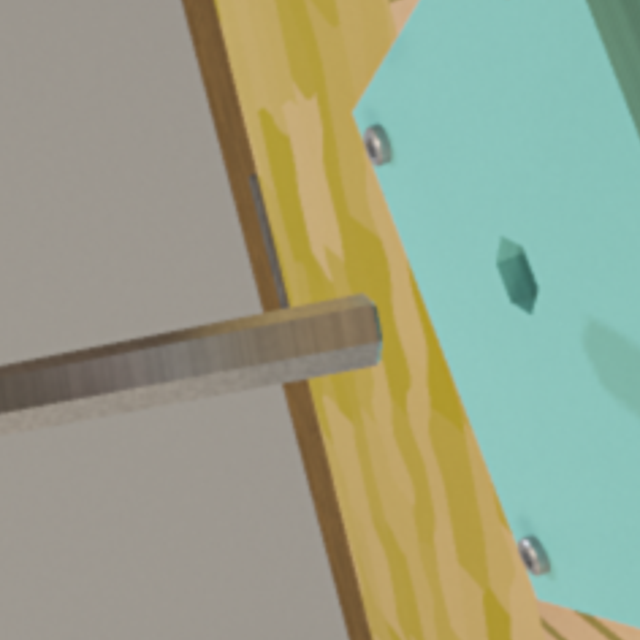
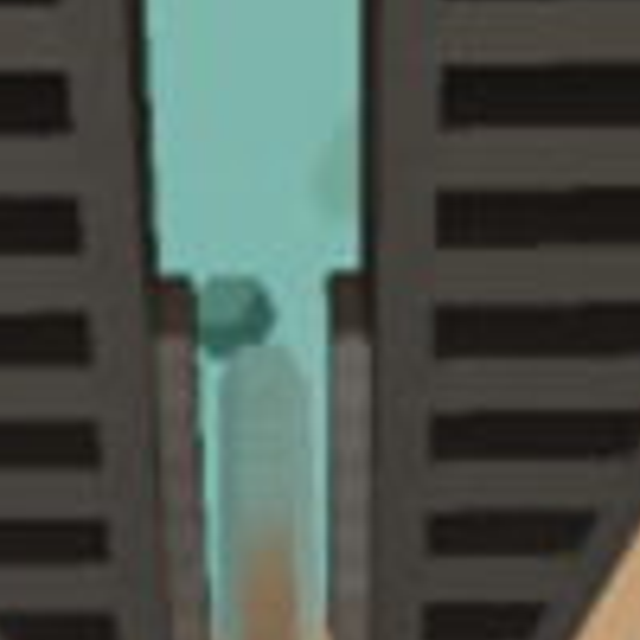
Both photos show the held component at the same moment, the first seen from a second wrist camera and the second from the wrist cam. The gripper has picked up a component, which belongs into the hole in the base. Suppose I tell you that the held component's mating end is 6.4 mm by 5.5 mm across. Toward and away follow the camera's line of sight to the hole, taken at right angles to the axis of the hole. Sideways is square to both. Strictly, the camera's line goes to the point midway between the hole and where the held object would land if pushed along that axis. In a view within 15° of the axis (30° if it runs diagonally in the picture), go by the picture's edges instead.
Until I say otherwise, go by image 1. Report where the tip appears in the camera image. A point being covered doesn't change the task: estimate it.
[374, 328]
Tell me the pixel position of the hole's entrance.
[516, 275]
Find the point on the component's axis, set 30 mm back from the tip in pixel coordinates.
[29, 395]
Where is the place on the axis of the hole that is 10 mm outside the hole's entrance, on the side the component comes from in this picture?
[397, 319]
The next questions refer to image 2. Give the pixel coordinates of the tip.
[263, 381]
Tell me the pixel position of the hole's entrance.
[232, 318]
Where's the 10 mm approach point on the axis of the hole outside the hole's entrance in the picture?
[257, 369]
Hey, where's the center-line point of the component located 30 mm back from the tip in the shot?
[268, 583]
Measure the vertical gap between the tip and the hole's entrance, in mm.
12.0 mm
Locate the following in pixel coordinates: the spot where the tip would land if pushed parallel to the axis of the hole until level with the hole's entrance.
[232, 319]
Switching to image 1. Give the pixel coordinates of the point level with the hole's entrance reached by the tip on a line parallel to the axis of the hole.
[516, 275]
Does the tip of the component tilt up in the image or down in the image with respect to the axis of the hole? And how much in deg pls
Down, 10.0°
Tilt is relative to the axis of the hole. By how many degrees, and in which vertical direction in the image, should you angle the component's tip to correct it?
10.0° up
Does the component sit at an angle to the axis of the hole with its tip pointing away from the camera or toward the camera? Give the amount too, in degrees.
Toward, 2.4°
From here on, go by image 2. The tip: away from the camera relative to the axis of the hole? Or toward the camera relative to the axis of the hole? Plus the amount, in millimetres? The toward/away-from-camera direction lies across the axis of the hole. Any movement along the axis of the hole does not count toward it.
Away, 0.1 mm
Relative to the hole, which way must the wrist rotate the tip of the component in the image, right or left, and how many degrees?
Left, 9.8 degrees
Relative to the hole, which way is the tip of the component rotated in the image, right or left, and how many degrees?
Right, 9.8 degrees
